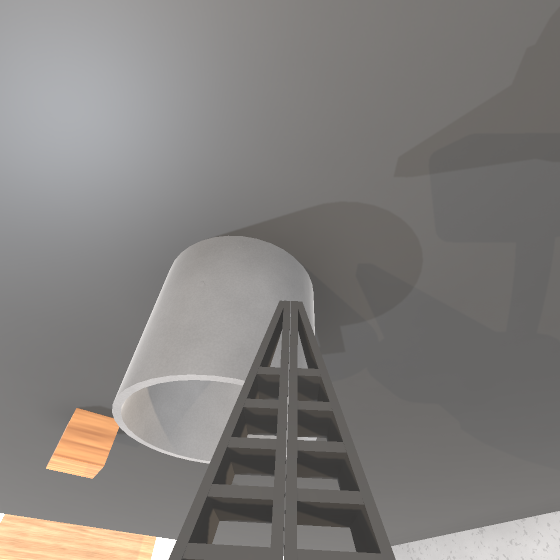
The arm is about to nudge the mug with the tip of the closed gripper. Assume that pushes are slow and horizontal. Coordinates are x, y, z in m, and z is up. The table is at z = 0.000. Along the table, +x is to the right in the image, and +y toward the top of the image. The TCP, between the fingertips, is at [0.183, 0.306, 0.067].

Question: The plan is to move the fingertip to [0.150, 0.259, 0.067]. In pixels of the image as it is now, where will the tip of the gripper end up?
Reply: [210, 381]

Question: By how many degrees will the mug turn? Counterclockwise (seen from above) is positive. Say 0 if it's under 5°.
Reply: 19

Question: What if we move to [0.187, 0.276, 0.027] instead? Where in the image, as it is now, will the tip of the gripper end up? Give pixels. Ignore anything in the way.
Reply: [300, 288]

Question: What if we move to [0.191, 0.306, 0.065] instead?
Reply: [315, 305]

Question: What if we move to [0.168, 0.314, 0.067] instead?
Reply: [242, 289]

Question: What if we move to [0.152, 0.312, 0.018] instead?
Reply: [220, 209]

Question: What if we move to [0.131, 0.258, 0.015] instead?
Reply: [194, 292]

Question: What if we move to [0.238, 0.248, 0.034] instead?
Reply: [397, 339]

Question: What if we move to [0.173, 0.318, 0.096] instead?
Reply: [246, 364]
